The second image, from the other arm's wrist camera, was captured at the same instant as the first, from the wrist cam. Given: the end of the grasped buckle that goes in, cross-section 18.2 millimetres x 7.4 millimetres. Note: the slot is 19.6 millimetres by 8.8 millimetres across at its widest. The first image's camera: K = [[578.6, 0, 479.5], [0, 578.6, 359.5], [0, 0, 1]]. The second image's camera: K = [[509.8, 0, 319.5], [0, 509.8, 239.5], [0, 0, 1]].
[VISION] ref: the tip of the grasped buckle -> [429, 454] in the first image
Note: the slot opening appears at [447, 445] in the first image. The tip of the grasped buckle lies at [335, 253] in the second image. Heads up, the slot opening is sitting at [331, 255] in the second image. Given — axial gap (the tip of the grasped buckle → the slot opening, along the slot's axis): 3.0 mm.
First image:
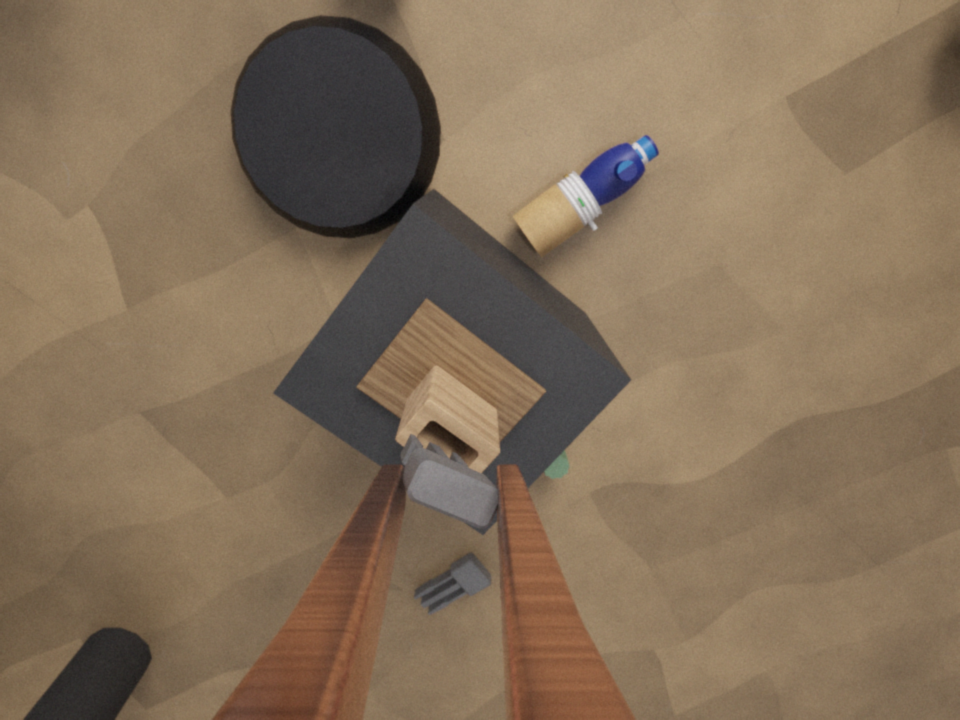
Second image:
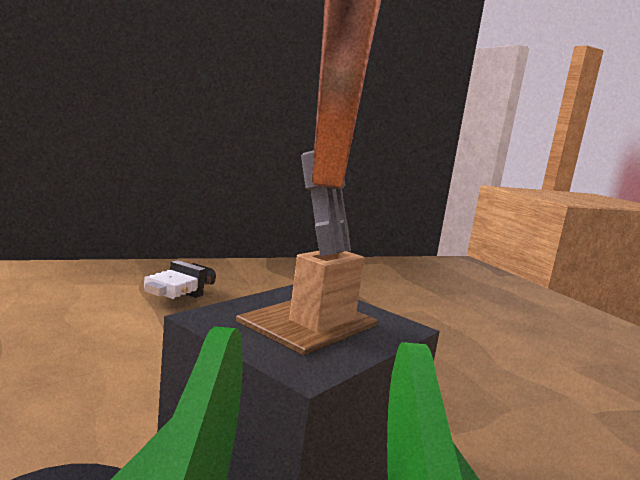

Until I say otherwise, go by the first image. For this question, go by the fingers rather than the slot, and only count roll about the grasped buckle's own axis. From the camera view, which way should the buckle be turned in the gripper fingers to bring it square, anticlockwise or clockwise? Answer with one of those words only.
anticlockwise
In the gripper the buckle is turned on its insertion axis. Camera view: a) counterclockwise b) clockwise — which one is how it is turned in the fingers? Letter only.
b
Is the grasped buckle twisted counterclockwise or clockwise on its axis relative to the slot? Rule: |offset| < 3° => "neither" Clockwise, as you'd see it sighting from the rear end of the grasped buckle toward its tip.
counterclockwise
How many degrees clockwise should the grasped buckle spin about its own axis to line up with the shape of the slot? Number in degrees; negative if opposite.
11
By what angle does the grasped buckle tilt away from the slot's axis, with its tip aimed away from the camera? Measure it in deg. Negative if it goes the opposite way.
18
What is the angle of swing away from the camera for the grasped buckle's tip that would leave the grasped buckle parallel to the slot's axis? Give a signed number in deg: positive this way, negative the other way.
-18
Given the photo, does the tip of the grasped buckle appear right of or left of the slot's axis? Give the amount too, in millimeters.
5.5 mm left
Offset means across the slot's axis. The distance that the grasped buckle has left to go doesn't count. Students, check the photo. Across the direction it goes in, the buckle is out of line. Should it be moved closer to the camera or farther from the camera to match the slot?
Closer
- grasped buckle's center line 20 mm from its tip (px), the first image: [439, 470]
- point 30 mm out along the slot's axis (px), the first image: [442, 499]
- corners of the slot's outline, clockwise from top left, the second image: [310, 256], [337, 250], [351, 255], [325, 261]
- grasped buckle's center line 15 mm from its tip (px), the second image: [330, 219]
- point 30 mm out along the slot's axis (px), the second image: [340, 191]
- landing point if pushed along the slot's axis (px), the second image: [334, 259]
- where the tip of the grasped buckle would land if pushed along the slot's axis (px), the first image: [429, 450]
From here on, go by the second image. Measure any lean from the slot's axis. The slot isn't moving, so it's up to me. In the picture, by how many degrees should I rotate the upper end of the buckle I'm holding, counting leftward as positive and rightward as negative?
-16°
